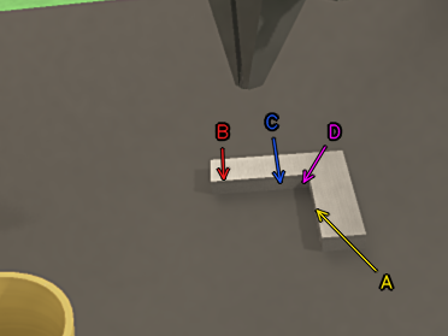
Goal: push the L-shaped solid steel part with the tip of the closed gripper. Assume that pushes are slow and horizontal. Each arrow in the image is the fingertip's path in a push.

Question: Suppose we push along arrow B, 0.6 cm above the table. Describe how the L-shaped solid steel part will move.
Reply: It slides, and turns counterclockwise by about 15° (seen from above).
